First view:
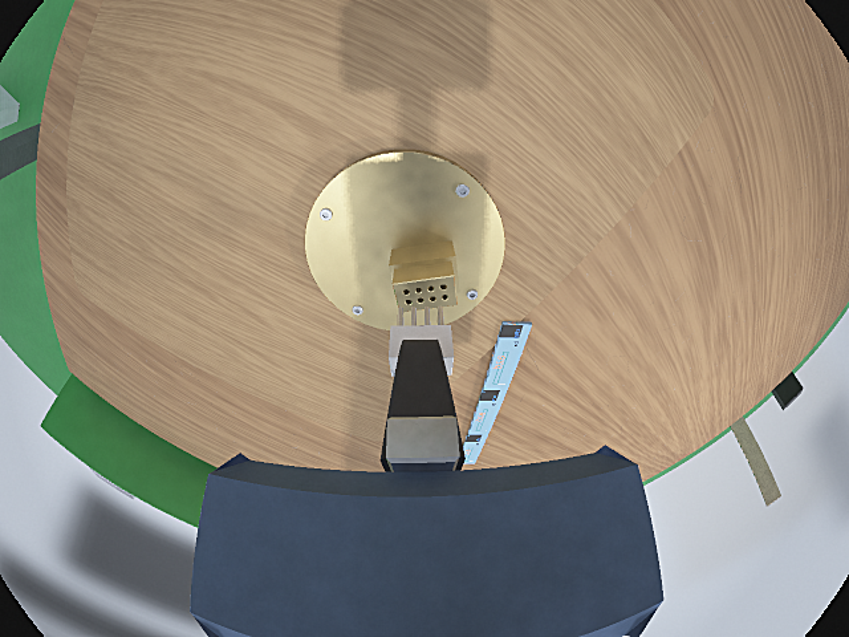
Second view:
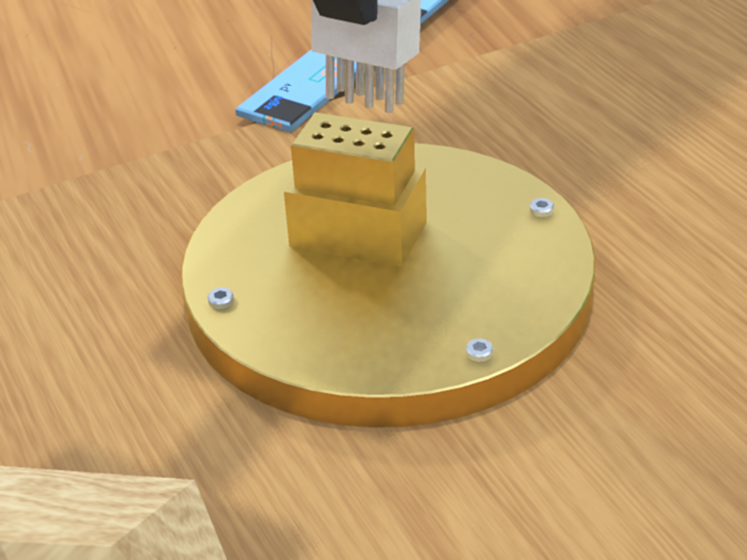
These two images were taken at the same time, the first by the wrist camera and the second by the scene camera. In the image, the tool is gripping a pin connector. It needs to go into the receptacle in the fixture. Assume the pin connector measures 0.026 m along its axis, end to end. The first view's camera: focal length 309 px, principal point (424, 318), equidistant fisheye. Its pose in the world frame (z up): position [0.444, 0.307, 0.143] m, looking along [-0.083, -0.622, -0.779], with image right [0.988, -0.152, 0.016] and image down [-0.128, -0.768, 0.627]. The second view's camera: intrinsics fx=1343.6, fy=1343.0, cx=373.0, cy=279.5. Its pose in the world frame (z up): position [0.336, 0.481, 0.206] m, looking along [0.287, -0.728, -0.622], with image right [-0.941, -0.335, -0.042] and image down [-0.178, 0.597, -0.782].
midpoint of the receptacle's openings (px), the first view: (425, 295)
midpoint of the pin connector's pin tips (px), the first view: (420, 312)
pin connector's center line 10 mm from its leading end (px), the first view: (420, 332)
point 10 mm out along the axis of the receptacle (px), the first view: (426, 309)
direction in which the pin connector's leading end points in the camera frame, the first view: [-0.02, -0.73, 0.68]
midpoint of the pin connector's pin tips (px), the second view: (364, 100)
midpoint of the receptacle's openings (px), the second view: (352, 135)
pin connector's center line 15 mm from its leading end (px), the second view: (365, 38)
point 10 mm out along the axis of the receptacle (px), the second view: (350, 97)
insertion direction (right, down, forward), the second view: [0.04, 0.78, 0.62]
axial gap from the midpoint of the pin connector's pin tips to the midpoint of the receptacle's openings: 0.9 cm
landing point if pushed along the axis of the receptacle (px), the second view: (366, 132)
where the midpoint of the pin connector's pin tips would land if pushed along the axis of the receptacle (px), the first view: (420, 299)

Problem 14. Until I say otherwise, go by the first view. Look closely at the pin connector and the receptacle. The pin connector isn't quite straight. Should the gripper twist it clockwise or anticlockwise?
anticlockwise

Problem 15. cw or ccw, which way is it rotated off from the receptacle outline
cw

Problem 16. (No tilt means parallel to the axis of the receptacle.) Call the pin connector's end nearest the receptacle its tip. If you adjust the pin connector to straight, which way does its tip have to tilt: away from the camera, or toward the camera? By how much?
Away from the camera, 8.1 degrees

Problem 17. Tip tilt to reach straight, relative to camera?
8.1° away from the camera.

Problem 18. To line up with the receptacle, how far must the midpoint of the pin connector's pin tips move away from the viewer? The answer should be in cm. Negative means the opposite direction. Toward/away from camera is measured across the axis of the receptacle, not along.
-0.2
